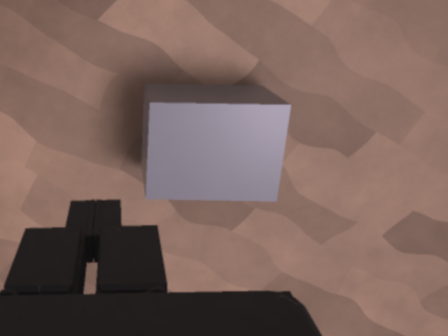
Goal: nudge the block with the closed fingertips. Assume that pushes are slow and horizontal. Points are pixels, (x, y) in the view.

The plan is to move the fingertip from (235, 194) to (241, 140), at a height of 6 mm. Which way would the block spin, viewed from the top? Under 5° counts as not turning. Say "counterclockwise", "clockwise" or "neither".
counterclockwise
